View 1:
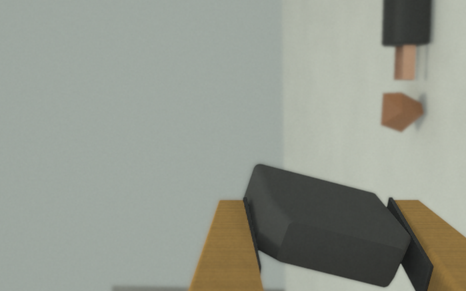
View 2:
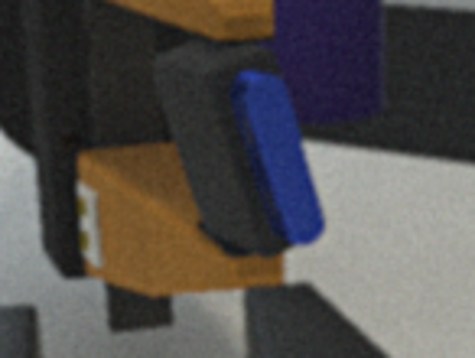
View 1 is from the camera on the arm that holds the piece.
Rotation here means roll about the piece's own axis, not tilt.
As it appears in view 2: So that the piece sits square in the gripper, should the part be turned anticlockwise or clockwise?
clockwise

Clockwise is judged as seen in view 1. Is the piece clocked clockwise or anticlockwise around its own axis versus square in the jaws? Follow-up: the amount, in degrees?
15 degrees clockwise

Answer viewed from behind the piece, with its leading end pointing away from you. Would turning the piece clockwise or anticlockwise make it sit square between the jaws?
anticlockwise
